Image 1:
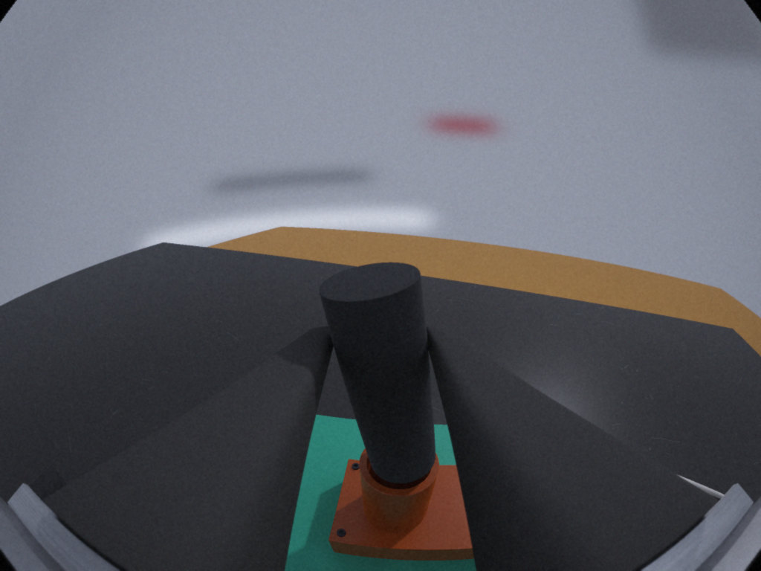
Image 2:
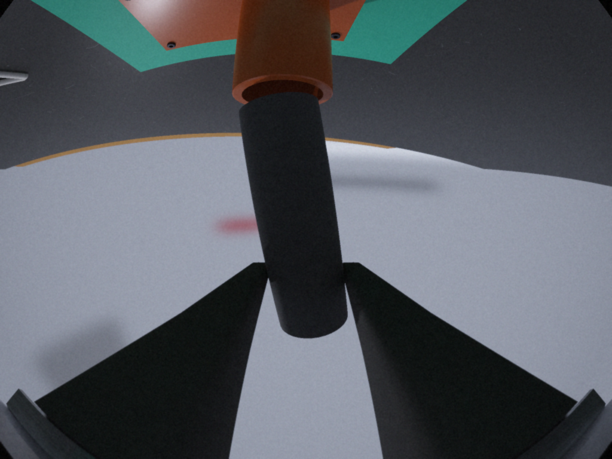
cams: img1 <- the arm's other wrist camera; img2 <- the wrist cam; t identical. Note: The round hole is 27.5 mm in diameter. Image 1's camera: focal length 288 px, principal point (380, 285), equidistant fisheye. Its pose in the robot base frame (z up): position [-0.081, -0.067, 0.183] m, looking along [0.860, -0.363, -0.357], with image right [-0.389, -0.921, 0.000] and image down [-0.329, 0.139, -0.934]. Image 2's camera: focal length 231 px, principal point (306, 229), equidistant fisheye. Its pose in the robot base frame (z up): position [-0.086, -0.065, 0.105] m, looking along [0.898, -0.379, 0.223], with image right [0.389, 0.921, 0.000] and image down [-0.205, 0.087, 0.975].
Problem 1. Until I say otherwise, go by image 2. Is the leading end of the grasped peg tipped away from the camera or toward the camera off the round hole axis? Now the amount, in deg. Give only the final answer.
away, 1 degree
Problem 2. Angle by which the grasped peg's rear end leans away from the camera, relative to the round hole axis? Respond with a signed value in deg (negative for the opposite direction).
-1
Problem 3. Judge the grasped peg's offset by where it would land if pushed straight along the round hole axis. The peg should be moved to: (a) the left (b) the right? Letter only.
b
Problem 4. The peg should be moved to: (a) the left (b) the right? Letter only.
b
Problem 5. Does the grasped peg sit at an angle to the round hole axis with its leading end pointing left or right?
left
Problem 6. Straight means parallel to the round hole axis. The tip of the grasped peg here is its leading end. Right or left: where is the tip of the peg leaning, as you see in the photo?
left
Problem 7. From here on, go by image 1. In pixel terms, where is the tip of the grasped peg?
(402, 456)
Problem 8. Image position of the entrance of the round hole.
(399, 462)
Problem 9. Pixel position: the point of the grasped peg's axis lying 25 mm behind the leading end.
(395, 417)
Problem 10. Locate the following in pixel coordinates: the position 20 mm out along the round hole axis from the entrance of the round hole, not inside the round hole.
(401, 433)
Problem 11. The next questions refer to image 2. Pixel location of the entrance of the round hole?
(282, 95)
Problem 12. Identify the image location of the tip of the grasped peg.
(278, 107)
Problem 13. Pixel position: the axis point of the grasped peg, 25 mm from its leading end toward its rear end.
(290, 178)
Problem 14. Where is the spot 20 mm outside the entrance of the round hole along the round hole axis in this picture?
(282, 152)
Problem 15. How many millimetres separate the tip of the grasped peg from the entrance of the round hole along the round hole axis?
4.3 mm
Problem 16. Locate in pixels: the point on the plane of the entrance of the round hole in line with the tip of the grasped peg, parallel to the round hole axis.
(278, 96)
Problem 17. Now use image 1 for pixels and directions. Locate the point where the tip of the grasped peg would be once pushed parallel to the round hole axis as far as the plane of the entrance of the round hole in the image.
(402, 461)
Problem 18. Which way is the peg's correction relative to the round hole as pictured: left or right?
Left
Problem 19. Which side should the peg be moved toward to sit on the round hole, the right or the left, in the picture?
left
